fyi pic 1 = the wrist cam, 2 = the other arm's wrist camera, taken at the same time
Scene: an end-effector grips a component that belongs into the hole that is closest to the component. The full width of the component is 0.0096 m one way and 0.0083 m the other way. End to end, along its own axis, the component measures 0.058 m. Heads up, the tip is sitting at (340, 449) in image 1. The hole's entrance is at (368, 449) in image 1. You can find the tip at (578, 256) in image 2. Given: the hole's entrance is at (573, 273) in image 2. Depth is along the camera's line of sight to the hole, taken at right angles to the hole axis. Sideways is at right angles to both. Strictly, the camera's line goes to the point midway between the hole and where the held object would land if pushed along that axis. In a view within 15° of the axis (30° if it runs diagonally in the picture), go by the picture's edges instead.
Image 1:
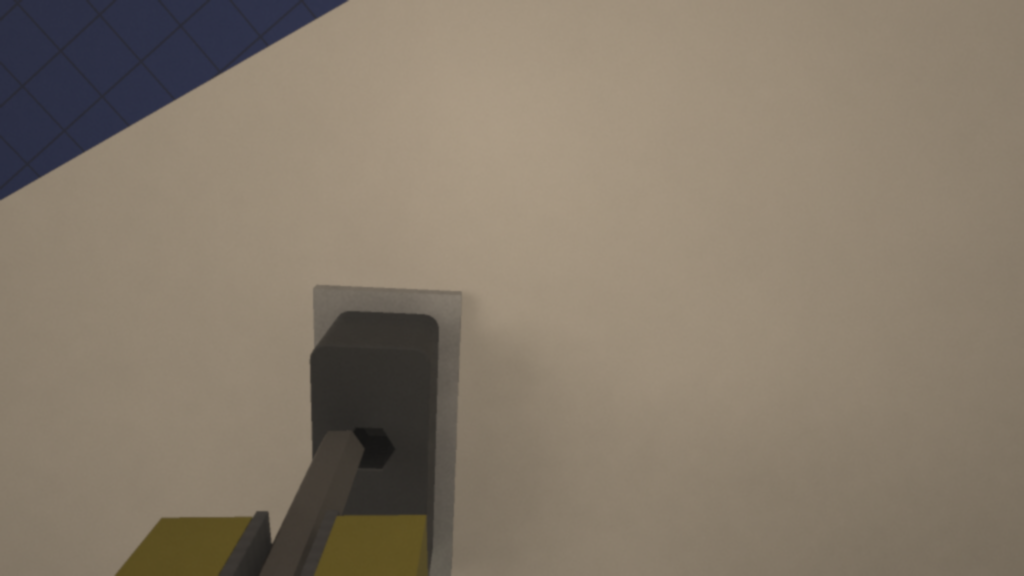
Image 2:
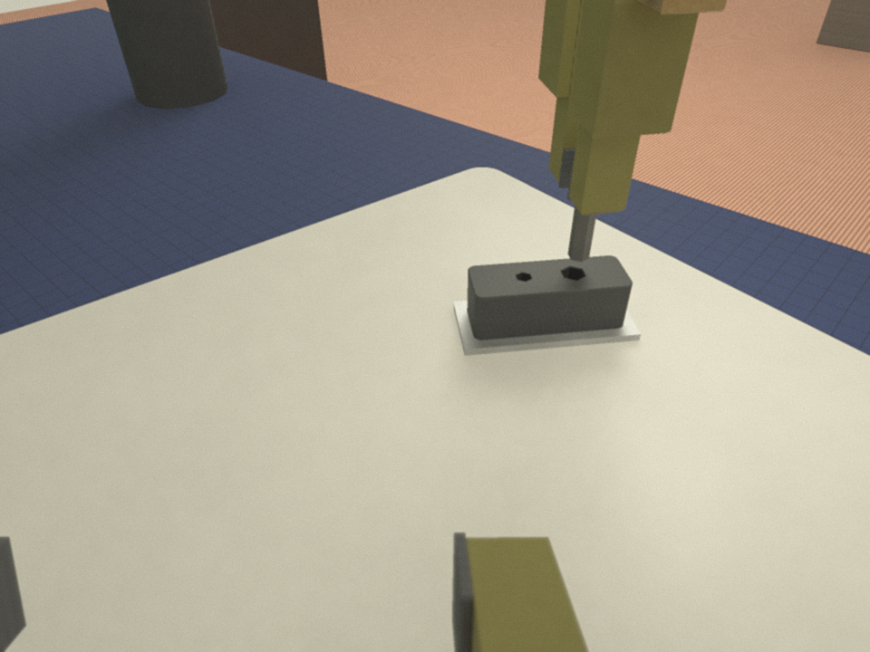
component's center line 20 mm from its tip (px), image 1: (317, 505)
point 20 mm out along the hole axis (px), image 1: (349, 502)
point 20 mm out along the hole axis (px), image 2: (579, 233)
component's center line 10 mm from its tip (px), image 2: (581, 236)
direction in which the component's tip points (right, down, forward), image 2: [0.01, 0.77, 0.64]
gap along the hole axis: 5.6 mm
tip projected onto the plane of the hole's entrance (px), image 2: (576, 266)
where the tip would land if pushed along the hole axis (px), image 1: (346, 436)
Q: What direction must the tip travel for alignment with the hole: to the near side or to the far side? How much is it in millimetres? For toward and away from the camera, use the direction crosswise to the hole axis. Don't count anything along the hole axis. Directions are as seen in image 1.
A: far side, 1.2 mm
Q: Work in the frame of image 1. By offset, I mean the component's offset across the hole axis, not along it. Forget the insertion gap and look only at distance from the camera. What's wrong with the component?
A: Too close to the camera.
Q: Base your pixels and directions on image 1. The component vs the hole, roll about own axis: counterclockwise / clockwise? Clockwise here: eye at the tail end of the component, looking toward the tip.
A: counterclockwise
